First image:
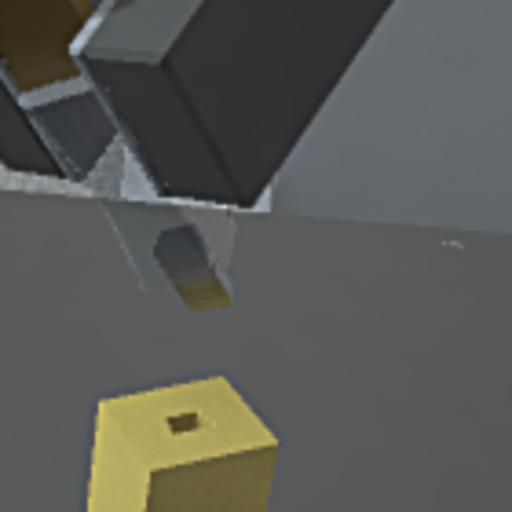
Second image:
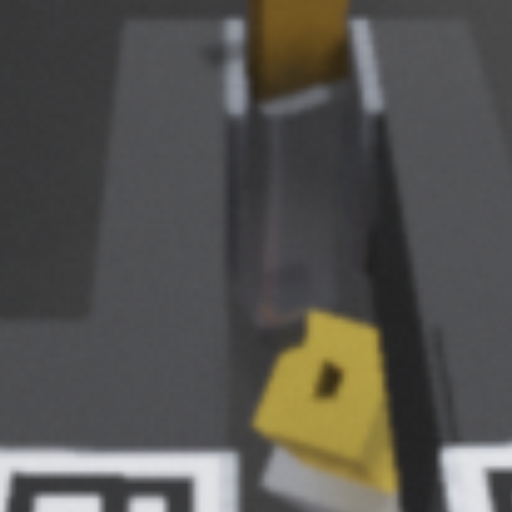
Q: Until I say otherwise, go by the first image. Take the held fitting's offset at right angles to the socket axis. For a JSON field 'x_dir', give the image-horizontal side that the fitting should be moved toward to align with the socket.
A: left

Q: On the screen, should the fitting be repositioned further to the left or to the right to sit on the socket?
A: It should be repositioned further to the left.

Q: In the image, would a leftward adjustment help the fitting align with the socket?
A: Yes

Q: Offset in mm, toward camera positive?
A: 1.3 mm

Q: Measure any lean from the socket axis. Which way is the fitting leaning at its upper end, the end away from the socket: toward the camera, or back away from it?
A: Toward the camera

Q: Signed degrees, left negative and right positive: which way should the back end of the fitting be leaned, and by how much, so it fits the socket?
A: +29°

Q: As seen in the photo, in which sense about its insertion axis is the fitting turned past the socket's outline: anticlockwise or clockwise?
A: clockwise

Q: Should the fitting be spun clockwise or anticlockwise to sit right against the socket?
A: anticlockwise

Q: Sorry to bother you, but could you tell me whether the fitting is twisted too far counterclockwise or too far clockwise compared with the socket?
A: Clockwise
